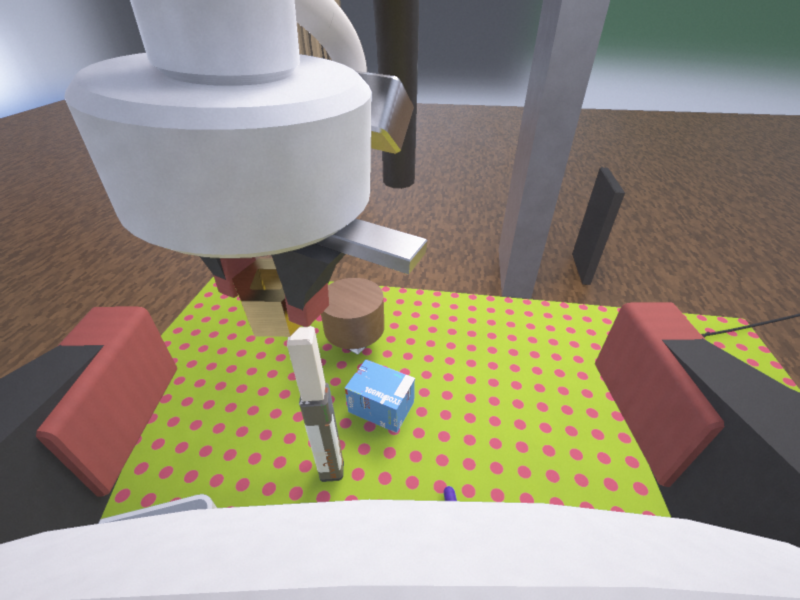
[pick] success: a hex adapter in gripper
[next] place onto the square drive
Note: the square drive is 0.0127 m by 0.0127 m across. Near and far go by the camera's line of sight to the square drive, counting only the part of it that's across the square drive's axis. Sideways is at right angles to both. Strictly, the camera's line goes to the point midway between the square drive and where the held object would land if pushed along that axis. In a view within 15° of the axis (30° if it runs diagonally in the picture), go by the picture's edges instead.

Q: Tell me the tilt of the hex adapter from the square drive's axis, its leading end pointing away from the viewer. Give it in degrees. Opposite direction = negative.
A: 6

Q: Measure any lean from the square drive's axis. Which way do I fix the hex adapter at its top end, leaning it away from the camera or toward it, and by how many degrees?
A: Away from the camera, 6°

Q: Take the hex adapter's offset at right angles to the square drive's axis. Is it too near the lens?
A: Yes

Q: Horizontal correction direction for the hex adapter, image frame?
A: right

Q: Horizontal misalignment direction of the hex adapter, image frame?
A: left

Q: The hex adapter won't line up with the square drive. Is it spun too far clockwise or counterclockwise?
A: It's spun 4° too far clockwise.

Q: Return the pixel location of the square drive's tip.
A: [300, 333]

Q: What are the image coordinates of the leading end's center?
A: [279, 314]

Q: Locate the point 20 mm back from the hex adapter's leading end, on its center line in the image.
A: [270, 282]

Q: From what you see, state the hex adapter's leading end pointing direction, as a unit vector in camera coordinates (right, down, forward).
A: [-0.02, 0.71, 0.71]

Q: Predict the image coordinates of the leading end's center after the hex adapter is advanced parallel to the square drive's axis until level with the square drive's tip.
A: [287, 343]

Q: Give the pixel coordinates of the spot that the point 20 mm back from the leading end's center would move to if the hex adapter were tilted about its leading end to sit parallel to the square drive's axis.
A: [270, 279]
